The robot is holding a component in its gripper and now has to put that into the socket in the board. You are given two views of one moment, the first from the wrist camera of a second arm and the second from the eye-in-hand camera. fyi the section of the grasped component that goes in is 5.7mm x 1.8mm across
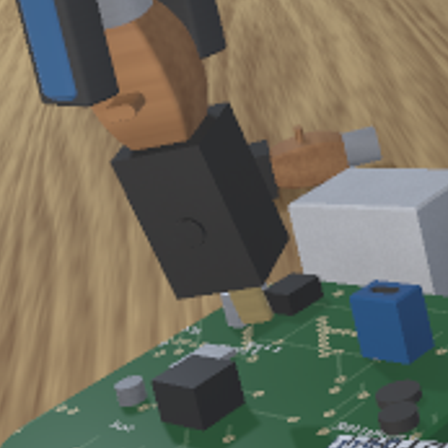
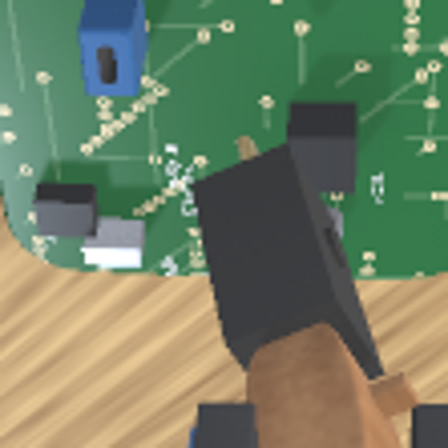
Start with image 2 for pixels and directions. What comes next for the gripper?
Tilt the component's tail end 13 degrees to the left and 3 degrees away from the viewer, pivoting on its tip. Roll it 22 degrees clockwise, as seen from its tail end. Shift the component 19.3 mm to the left and 8.7 mm toward the viewer. Then push it straight in.
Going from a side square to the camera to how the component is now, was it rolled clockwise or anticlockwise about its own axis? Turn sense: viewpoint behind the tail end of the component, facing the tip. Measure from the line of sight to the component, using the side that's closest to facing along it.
Anticlockwise
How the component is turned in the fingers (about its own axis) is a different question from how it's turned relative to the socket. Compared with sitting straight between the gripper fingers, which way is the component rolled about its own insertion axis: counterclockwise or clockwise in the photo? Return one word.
counterclockwise
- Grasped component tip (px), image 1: (258, 319)
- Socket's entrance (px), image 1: (384, 289)
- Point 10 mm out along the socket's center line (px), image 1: (372, 233)
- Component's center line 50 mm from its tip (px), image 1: (133, 53)
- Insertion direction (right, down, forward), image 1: [0.19, 0.96, 0.20]
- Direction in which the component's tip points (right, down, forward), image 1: [0.31, 0.87, 0.37]
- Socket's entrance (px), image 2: (107, 65)
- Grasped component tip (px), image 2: (249, 149)
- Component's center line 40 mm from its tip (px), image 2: (314, 386)
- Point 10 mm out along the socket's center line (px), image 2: (95, 116)
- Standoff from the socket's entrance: 1.7 mm
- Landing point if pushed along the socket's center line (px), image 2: (250, 140)
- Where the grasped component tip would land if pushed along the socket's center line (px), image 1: (260, 329)
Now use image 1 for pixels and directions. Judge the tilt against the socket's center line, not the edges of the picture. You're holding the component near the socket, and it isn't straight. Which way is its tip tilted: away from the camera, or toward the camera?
away
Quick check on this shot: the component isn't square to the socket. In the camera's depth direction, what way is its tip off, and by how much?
Away from the camera, 9°
